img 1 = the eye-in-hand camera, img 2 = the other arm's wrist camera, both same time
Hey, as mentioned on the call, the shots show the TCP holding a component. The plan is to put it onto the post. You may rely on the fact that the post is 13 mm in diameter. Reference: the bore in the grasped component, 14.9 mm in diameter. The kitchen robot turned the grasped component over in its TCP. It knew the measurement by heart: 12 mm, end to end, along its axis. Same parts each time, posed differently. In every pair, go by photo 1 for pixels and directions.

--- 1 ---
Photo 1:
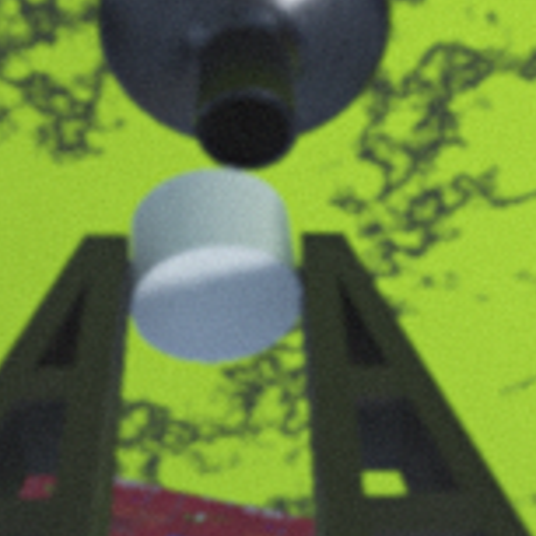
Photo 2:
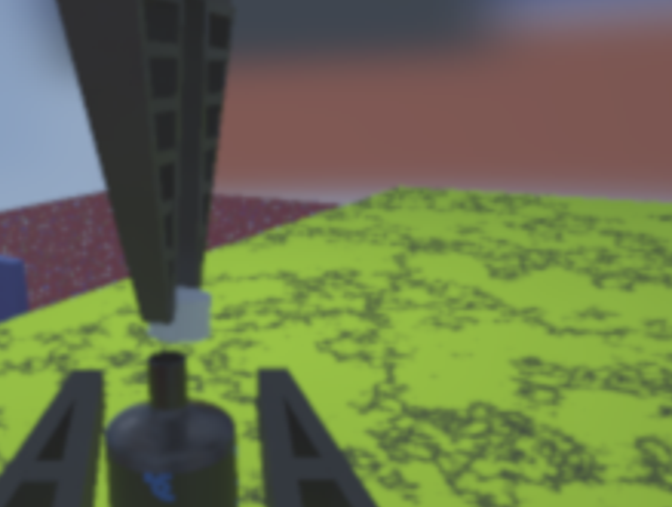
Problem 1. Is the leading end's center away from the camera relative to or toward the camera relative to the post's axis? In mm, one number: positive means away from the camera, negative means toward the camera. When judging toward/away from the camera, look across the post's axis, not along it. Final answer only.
6
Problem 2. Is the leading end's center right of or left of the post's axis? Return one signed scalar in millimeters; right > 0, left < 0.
-5
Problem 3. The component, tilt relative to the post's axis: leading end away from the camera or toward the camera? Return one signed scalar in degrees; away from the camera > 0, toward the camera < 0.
-3

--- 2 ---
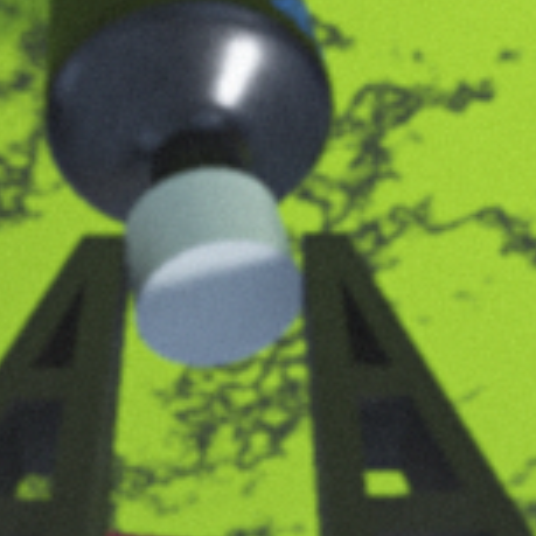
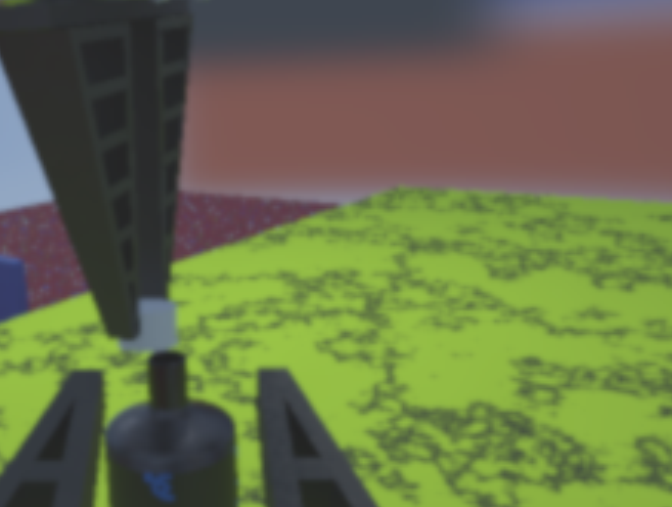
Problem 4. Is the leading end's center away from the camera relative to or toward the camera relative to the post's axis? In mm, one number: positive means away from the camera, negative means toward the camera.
-6
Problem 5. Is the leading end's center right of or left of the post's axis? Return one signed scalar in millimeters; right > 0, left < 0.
-1

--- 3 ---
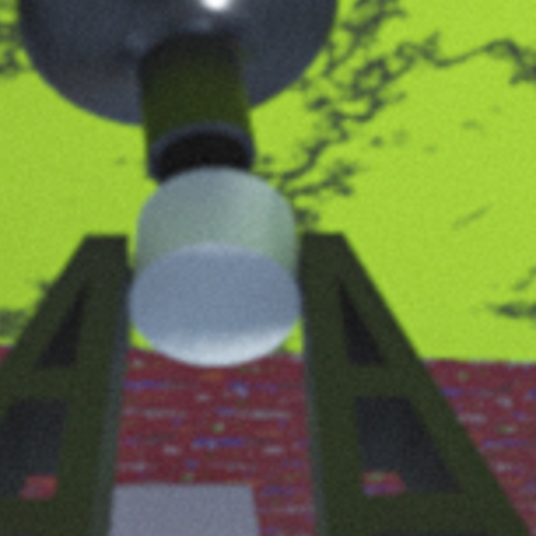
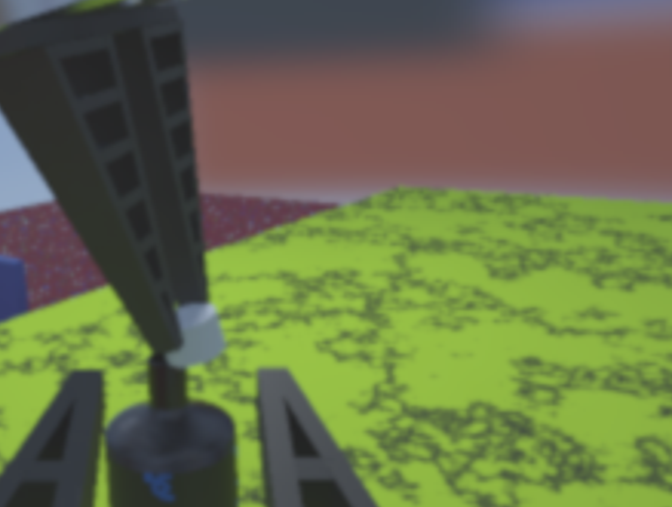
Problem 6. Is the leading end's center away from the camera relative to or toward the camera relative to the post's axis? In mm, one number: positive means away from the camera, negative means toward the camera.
10
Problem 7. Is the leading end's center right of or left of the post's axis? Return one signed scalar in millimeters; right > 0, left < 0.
0
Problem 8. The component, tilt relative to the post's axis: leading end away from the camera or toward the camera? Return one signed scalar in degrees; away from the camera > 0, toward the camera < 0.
12

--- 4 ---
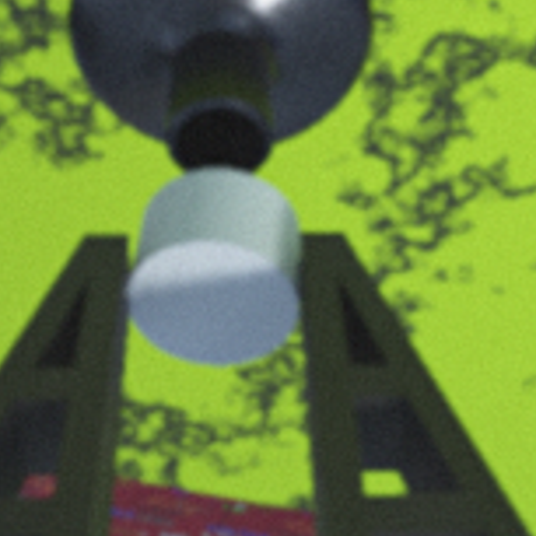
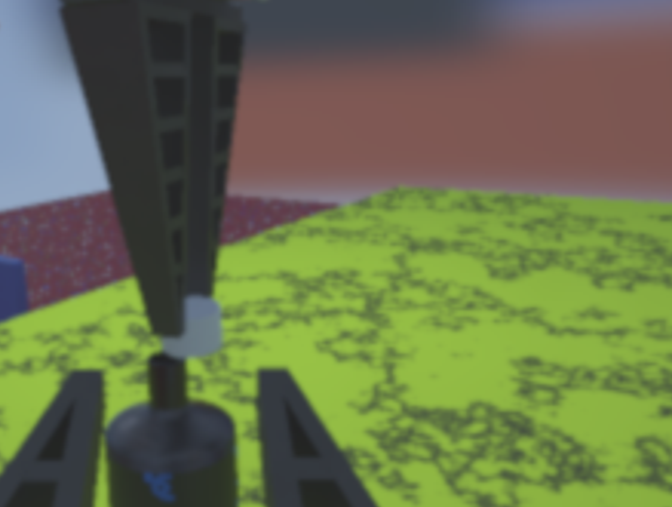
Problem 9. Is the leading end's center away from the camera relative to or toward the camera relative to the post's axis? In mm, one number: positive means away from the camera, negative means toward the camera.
9
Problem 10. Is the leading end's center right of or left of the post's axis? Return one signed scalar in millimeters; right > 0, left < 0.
0
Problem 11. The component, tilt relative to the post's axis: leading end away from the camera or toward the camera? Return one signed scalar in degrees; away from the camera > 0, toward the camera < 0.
1
